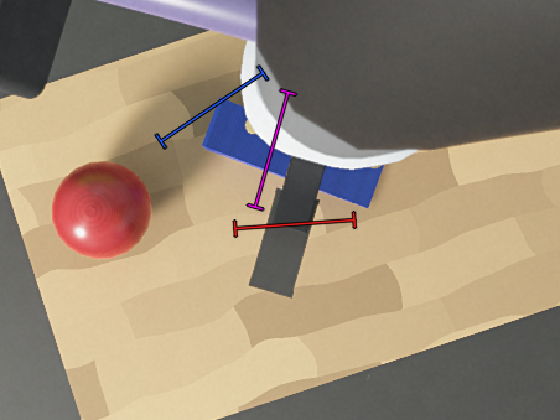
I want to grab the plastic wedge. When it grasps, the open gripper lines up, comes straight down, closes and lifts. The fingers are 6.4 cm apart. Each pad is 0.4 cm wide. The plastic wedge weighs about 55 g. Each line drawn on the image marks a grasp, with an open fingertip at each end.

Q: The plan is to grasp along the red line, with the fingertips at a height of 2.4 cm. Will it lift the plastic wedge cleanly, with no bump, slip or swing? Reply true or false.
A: false
